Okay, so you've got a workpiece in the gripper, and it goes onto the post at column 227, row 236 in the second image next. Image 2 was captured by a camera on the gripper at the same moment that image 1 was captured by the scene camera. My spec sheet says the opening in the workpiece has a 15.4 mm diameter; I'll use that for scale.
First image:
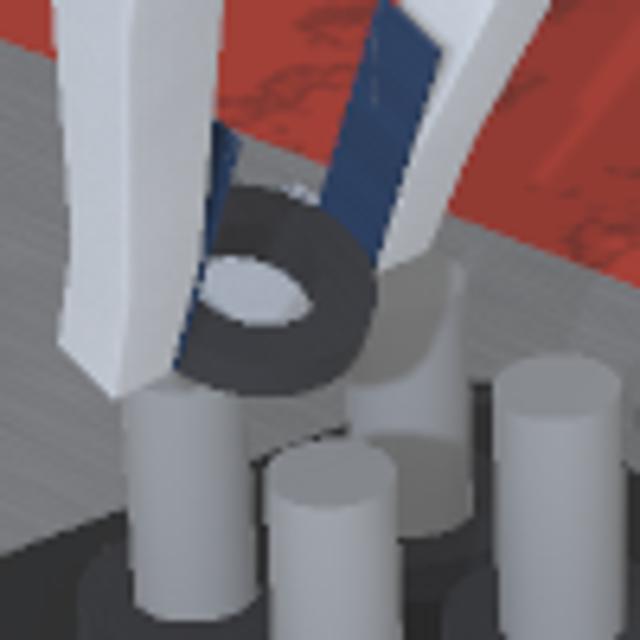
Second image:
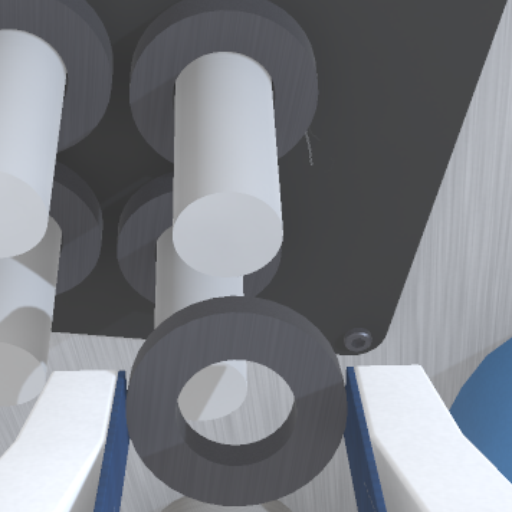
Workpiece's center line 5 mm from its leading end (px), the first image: (252, 275)
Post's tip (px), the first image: (329, 473)

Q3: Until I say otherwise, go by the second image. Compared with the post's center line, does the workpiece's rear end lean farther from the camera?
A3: No
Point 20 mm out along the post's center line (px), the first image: (322, 318)
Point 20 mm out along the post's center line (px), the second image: (231, 346)
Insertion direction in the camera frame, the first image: [0.08, 0.86, 0.50]

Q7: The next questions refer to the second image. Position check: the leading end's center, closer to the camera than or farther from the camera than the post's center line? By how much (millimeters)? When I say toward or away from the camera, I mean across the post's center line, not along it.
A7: Farther, 12.6 mm

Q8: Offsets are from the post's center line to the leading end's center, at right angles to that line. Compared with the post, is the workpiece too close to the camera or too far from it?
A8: Too far
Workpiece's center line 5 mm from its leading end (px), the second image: (236, 413)
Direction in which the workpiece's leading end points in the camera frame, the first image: [-0.15, 0.69, 0.71]

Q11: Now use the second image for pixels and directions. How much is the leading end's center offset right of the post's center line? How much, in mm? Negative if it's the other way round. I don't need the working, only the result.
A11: 0.4
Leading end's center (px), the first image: (244, 307)
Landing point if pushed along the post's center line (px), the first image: (251, 434)
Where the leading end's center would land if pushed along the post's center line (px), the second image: (232, 305)
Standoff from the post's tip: 16.6 mm
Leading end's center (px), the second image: (235, 394)

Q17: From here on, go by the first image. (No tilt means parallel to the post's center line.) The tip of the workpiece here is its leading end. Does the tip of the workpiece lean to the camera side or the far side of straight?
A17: It leans to the far side, by 16°.

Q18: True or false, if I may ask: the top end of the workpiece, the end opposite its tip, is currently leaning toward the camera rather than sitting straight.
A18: True

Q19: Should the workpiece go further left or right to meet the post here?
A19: right

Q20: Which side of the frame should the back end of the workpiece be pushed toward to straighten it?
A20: Left

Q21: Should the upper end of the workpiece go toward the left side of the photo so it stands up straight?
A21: Yes
